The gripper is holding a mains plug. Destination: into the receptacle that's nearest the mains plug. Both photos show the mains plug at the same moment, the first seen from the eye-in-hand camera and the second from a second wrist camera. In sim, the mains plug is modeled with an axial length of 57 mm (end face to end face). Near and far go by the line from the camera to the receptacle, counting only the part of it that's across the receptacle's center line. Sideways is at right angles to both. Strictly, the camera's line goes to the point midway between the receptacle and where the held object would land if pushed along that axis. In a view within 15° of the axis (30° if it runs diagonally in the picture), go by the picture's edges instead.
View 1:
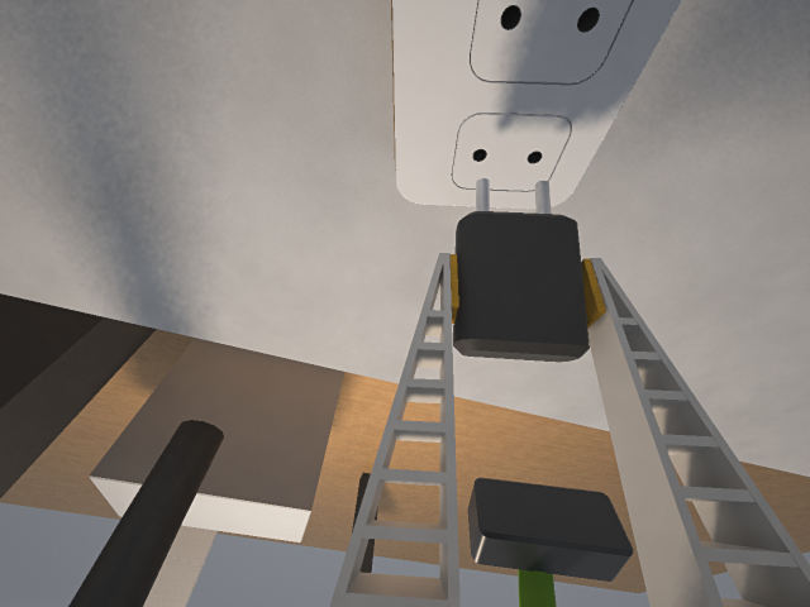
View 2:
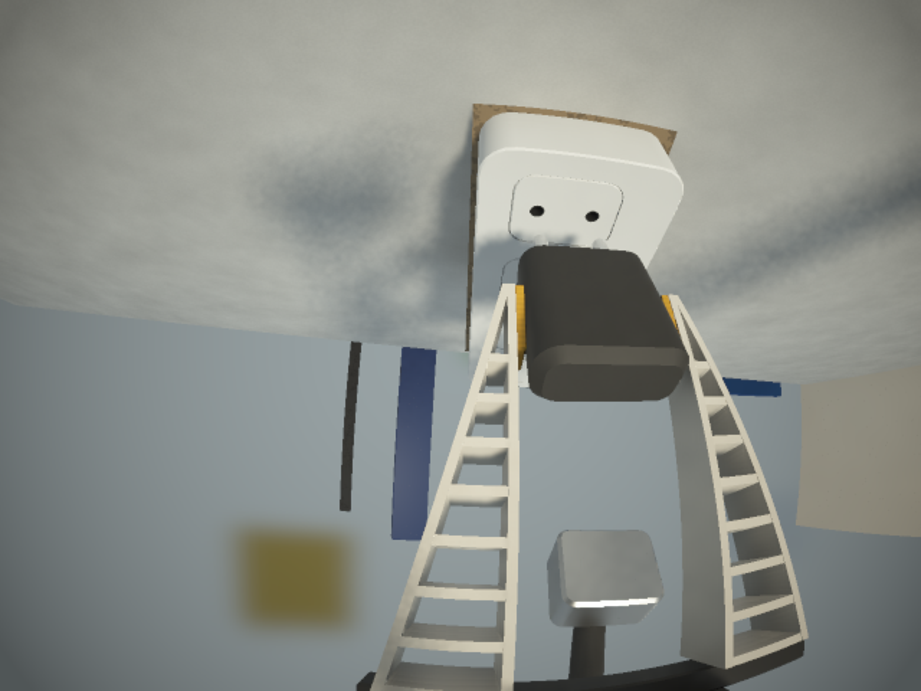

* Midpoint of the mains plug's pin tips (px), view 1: [512, 182]
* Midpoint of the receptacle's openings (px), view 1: [507, 156]
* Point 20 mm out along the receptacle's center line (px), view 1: [514, 196]
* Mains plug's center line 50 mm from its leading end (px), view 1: [517, 332]
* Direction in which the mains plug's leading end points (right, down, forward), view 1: [0.07, -0.95, 0.29]
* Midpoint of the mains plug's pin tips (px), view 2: [569, 241]
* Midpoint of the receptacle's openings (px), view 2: [565, 213]
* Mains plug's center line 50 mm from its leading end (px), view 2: [608, 360]
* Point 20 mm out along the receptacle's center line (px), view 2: [572, 256]
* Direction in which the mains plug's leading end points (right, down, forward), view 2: [0.04, -0.71, 0.71]
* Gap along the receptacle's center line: 13.4 mm
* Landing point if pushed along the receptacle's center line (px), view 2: [564, 213]
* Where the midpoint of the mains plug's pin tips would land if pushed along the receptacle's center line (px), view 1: [507, 156]

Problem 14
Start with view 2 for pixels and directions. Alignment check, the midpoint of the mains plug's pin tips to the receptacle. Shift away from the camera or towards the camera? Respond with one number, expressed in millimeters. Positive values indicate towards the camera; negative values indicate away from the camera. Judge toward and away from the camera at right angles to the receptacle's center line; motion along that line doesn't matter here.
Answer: -0.1

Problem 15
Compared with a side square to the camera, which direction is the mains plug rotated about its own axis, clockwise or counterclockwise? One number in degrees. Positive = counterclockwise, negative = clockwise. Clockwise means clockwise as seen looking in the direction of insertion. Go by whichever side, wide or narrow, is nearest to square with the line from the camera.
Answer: -26

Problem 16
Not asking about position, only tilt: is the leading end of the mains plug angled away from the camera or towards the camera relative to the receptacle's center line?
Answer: Away

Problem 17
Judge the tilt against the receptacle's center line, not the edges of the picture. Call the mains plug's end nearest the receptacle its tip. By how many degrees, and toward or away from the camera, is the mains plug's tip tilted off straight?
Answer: 13 degrees, away from the camera.

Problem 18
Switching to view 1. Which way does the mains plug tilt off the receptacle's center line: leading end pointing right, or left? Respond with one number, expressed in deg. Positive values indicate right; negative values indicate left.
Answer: 6

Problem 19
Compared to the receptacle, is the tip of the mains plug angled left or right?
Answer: Right.
